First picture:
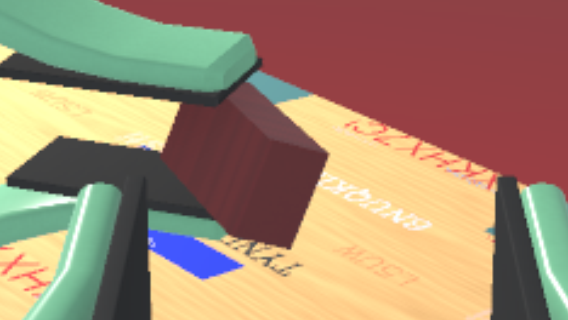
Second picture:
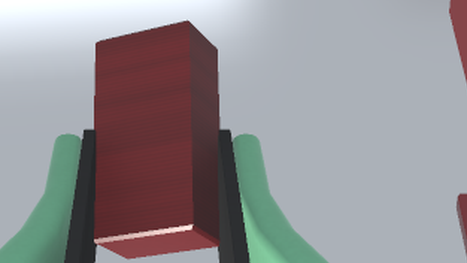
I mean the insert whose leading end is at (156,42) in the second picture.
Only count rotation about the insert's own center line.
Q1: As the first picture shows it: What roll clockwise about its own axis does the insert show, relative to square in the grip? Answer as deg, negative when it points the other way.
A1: +26
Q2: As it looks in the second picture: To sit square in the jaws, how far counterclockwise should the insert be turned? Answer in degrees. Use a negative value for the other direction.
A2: -26
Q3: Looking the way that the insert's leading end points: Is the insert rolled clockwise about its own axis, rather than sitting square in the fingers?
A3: no
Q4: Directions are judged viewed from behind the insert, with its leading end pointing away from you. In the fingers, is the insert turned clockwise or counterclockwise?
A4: counterclockwise
